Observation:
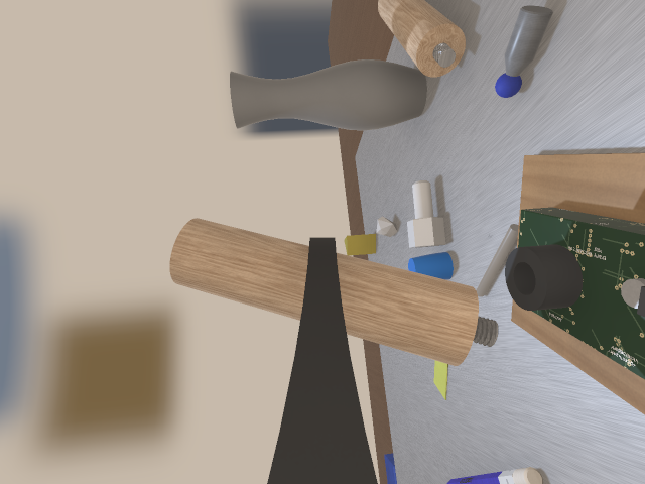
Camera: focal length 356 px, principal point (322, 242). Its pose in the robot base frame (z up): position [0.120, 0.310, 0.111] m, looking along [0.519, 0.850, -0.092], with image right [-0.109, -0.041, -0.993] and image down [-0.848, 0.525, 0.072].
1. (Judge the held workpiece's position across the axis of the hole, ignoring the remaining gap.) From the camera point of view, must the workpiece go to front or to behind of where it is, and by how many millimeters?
To front, 11 mm
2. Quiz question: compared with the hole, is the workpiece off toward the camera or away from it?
Away from it
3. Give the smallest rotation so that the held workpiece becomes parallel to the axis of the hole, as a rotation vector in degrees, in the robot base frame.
[0, -22, 0]
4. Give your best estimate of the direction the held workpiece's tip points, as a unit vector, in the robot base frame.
[-0.37, 0.00, -0.93]
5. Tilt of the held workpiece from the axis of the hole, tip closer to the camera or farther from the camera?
closer
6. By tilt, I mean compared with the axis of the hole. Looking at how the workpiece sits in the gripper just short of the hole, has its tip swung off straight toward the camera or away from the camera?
Its tip has swung 7.1° toward the camera.
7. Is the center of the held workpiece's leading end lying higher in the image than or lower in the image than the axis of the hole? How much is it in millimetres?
lower, 18 mm
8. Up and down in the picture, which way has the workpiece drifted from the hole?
Down
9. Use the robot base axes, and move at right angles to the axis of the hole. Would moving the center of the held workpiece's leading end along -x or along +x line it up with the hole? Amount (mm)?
+x, 13 mm
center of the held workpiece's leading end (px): (492, 333)
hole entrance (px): (524, 278)
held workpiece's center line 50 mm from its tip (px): (357, 297)
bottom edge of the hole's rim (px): (527, 295)
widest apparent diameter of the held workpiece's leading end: 27 px
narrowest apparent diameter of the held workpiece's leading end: 11 px
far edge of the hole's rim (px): (514, 280)
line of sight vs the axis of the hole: 55.9°
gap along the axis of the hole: 9 mm
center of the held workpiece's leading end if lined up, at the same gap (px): (500, 280)
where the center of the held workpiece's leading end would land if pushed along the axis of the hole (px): (515, 331)
